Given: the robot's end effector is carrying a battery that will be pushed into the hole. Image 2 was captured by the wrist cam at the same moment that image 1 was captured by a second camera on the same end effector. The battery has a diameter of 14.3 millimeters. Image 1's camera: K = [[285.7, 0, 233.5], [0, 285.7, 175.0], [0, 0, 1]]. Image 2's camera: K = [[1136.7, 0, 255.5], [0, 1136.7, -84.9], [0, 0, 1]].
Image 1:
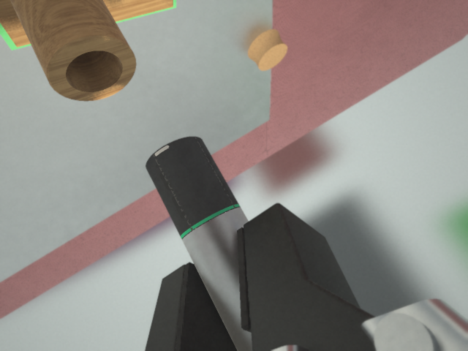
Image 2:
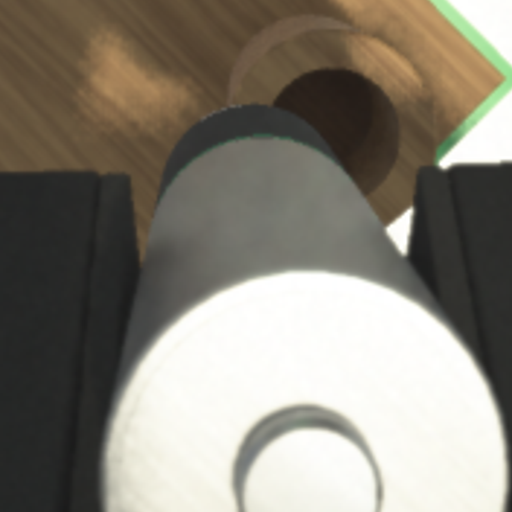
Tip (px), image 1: (174, 153)
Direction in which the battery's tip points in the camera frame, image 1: [-0.49, -0.84, 0.22]
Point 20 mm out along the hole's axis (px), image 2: (351, 168)
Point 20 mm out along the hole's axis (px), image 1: (126, 131)
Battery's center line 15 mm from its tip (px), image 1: (204, 210)
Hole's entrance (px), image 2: (332, 136)
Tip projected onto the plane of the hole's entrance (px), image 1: (114, 47)
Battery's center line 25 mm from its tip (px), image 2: (268, 282)
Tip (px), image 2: (251, 194)
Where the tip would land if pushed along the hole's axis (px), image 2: (246, 133)
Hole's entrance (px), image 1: (95, 72)

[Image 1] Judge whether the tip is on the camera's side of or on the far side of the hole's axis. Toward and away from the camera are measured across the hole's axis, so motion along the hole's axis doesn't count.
Camera's side

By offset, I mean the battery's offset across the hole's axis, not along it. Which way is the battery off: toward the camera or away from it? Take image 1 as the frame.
Toward the camera, 5.5 mm.
